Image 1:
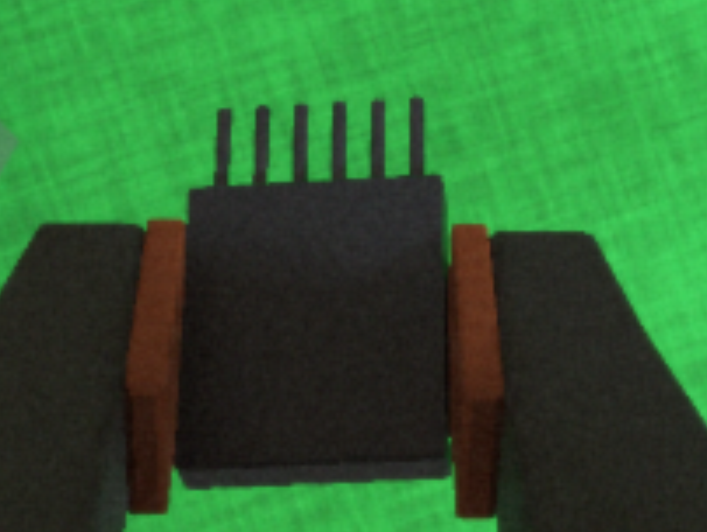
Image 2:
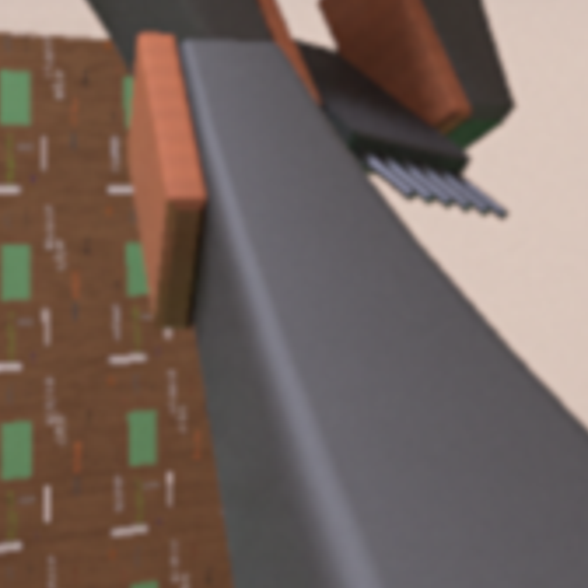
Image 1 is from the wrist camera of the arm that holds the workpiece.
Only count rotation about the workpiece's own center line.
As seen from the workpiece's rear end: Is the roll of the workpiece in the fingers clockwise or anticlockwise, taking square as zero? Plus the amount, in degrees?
anticlockwise, 8.5 degrees

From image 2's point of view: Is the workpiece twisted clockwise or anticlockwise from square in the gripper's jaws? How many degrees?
clockwise, 8.5 degrees
